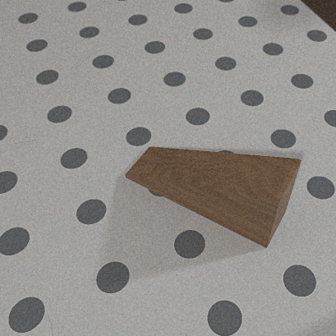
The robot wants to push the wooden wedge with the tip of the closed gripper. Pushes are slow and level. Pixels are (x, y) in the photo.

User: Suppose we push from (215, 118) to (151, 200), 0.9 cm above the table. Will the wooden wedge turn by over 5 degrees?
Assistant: Yes
